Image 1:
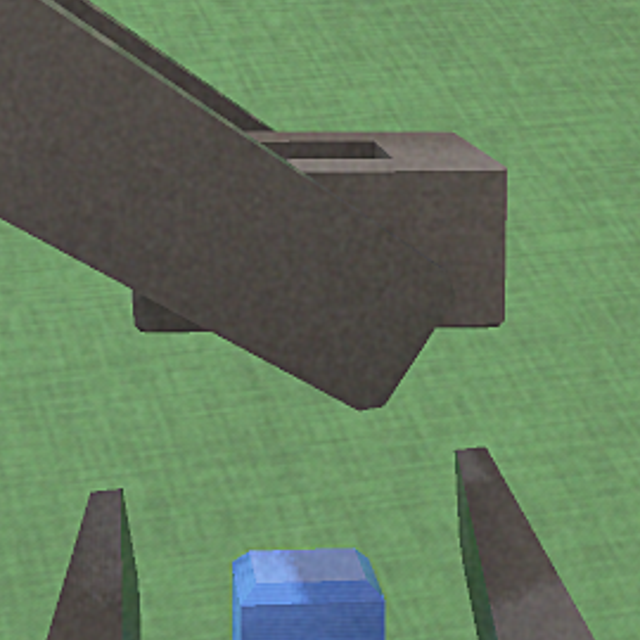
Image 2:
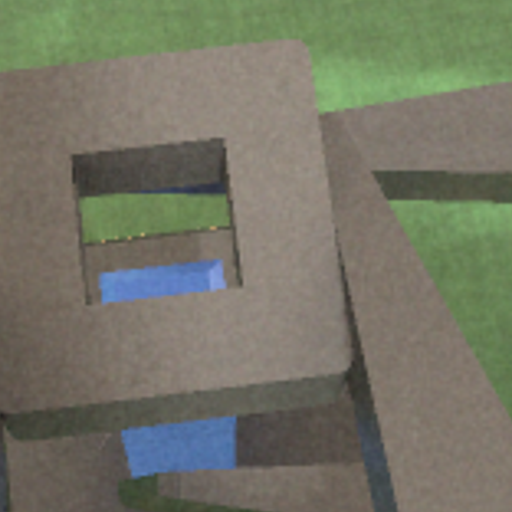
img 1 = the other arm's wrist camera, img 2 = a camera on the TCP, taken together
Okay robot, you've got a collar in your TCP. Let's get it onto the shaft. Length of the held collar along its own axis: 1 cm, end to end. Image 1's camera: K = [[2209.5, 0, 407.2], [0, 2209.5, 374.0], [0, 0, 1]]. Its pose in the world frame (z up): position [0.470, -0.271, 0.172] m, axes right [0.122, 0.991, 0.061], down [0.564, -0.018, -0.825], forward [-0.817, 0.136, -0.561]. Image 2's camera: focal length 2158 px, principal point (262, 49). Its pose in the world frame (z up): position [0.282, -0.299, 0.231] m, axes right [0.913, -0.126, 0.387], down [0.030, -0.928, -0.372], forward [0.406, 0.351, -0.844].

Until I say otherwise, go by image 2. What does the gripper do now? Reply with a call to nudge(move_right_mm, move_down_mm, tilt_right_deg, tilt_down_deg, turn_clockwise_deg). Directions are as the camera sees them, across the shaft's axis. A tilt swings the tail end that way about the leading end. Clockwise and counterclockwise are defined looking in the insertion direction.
nudge(-0.1, -0.1, 0, 0, 0)
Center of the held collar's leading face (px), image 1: (306, 297)
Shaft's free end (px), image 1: (306, 565)
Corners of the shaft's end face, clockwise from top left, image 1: (249, 551), (354, 548), (366, 579), (256, 583)
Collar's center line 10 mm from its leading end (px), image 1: (306, 155)
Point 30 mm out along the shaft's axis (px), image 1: (307, 149)
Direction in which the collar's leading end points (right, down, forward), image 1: [-0.01, 0.98, 0.21]
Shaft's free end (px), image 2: (166, 322)
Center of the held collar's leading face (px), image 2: (160, 259)
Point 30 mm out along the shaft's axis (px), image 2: (154, 219)
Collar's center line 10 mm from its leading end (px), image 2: (155, 221)
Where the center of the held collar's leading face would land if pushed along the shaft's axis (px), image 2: (167, 323)
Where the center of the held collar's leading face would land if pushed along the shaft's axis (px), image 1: (305, 565)
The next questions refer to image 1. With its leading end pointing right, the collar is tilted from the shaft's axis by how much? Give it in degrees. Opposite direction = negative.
0
